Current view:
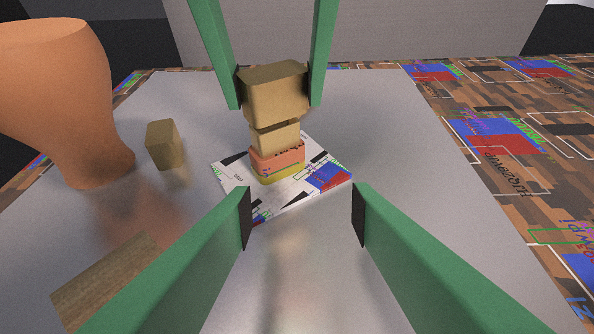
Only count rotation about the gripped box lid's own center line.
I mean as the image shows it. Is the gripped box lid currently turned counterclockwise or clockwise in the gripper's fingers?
Counterclockwise

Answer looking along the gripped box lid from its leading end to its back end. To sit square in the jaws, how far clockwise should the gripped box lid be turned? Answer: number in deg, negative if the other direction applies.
-29

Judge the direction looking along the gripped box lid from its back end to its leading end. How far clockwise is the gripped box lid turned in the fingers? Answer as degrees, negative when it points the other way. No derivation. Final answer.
-29

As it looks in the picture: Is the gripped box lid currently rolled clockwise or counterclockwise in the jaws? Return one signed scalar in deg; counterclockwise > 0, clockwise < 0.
+29
